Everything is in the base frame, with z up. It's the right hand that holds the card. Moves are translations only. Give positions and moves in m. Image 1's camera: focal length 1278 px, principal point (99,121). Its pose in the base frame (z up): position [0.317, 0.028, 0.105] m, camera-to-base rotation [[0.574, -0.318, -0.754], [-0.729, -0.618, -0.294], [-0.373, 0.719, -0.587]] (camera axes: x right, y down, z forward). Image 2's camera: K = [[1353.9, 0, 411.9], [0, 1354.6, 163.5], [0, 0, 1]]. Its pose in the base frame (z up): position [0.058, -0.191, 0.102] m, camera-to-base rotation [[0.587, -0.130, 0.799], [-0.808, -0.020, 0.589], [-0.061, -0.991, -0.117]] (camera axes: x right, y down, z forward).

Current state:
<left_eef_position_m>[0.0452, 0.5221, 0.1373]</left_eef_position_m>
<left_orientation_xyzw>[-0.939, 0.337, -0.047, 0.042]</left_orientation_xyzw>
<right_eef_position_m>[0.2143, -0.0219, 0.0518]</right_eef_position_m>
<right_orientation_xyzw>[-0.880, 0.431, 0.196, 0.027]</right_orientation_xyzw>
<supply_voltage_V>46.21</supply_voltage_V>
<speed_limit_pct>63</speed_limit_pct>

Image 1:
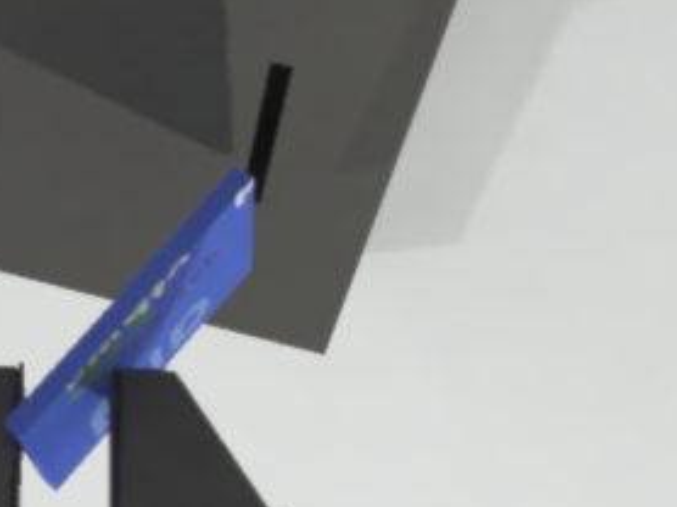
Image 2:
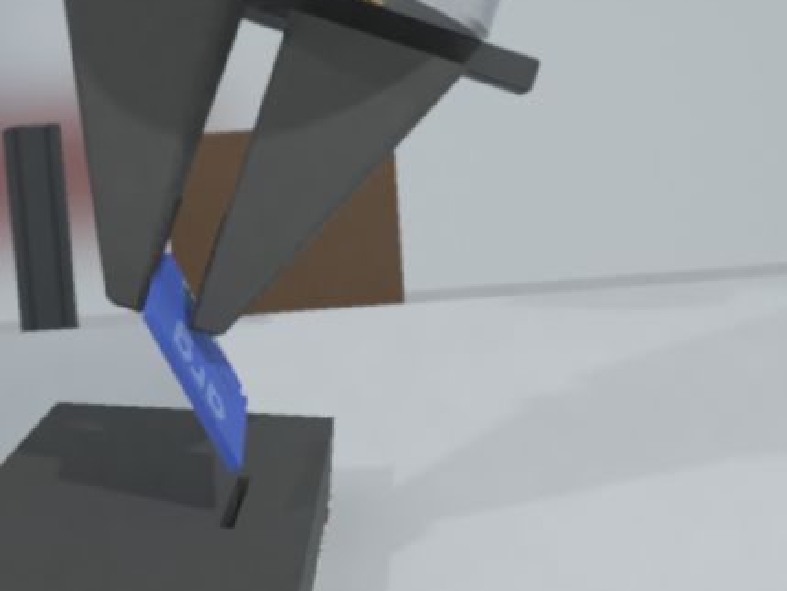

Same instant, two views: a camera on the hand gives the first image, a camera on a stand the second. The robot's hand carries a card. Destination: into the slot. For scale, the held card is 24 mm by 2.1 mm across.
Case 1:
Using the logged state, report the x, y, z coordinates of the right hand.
[0.2143, -0.0219, 0.0518]
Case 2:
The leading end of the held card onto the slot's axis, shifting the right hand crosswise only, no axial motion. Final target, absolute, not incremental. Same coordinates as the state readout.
[0.2133, -0.0226, 0.0518]
